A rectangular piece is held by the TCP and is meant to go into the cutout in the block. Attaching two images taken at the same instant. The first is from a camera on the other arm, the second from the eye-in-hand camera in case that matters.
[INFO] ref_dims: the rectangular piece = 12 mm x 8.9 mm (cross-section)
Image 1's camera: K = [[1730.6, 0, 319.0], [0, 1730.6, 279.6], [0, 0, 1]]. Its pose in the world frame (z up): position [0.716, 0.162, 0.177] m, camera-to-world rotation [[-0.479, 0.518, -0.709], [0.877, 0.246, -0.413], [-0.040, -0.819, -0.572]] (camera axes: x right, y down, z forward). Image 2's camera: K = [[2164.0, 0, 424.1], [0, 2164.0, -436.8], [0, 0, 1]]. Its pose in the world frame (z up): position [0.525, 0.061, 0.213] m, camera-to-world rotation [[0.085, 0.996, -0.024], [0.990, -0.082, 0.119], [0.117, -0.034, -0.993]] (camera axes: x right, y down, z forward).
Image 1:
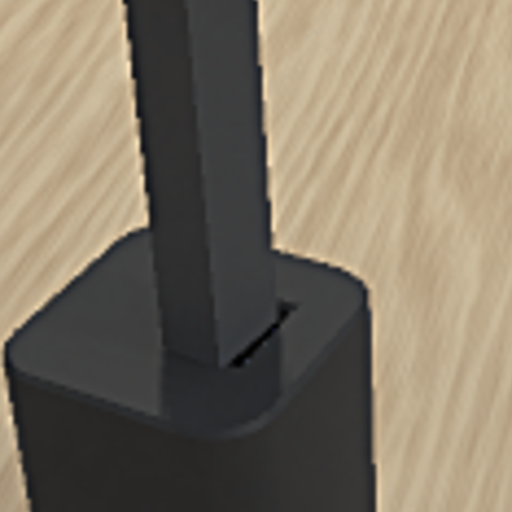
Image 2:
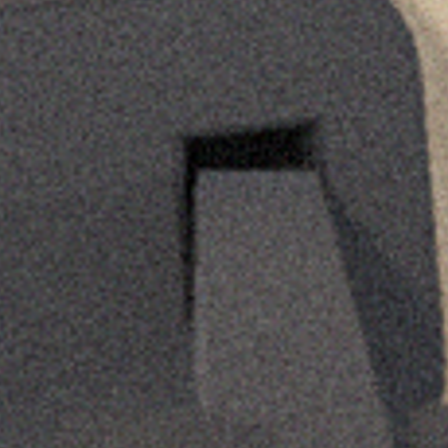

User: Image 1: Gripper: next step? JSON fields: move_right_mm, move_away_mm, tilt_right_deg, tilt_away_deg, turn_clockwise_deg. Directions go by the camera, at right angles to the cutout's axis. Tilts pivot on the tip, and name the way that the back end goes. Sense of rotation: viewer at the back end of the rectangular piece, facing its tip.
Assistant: {"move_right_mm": 1.4, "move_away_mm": 1.9, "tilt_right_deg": 0, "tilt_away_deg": 0, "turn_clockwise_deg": -6}
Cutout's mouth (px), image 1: [231, 324]
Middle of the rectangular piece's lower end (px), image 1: [221, 333]
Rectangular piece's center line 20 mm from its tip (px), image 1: [208, 197]
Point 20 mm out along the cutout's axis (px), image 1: [219, 189]
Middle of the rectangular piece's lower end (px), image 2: [256, 253]
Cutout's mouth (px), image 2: [254, 221]
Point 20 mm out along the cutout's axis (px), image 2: [266, 302]
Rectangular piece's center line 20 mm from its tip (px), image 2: [267, 338]
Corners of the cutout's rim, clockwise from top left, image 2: [179, 140], [314, 125], [328, 301], [194, 318]
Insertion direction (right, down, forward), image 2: [-0.12, 0.03, 0.99]
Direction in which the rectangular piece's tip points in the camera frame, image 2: [-0.12, 0.03, 0.99]
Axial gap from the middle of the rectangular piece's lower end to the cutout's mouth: 0.1 mm
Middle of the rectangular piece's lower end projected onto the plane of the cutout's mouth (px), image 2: [255, 252]
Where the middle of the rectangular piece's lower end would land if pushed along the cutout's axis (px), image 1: [221, 334]
